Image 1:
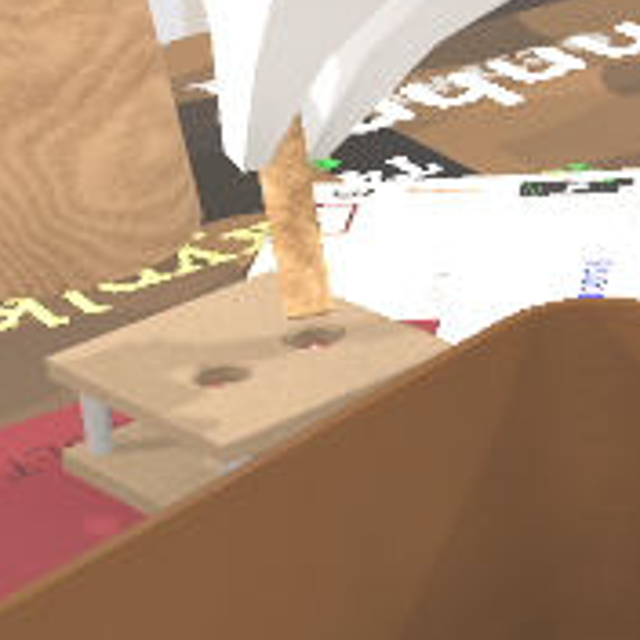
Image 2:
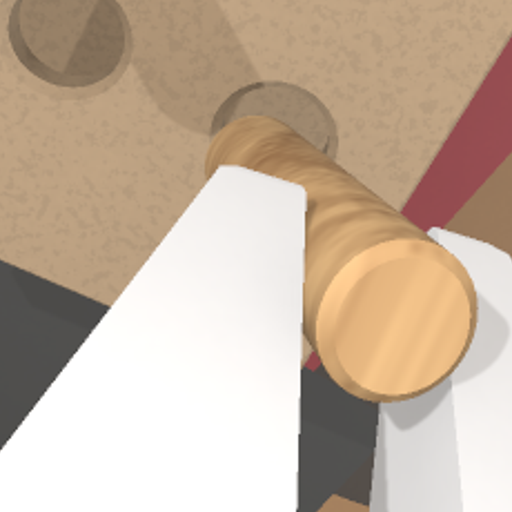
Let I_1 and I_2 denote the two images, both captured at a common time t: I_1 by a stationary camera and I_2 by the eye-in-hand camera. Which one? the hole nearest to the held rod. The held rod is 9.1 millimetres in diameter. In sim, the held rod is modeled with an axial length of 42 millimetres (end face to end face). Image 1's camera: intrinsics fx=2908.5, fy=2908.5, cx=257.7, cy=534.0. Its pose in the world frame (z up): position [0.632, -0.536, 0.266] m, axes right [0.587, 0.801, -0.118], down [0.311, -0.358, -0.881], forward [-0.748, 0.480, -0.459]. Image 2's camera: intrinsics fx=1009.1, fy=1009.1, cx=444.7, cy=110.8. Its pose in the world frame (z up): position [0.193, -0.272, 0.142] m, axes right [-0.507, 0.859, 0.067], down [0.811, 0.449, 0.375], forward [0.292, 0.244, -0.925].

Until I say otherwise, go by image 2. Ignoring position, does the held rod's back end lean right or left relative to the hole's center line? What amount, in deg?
14° right
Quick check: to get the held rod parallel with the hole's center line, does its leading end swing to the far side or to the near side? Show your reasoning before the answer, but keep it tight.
Leading end at [254, 163]
30 mm back along its center line: [343, 260]
If it were straight, that would be at [203, 364]
The difference has a component of 110.8 px to the near side
At about 13.56 px/mm, that's 110.8 / 13.56 = 8.2 mm
Its back end leans asin(8.2 / 30) = 16° that way, so its leading end points to the far side
Final answer: Near side
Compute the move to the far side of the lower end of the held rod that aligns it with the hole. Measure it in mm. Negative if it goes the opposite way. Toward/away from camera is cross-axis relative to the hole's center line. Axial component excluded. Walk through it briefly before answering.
Image 2: leading end at [254, 163], hole at [274, 140]
Image 1: leading end at [309, 317], hole at [313, 335]
Let g be the gap along the axis, d the offset away from image 2's camera, and s the offset to the right in image 2
s ≈ -1.3 mm
In image 2 it looks 2.4 mm out along the axis: 0.41 g + 0.91 d + 0.01 s = 2.4
In image 1 it looks 3.3 mm out along the axis: 0.92 g - 0.26 d + 0.3 s = 3.3
Solving: g = 4.2 mm, d = 0.7 mm
Final answer: -0.7
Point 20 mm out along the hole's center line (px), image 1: [301, 233]
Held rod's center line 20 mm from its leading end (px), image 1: [290, 207]
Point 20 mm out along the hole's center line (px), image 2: [250, 246]
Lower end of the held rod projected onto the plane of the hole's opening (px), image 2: [259, 144]
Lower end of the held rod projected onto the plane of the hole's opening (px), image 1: [312, 338]
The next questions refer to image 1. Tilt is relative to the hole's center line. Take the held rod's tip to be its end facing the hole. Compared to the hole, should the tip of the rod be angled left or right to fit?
Left.
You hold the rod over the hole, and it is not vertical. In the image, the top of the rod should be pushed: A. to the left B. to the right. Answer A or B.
B
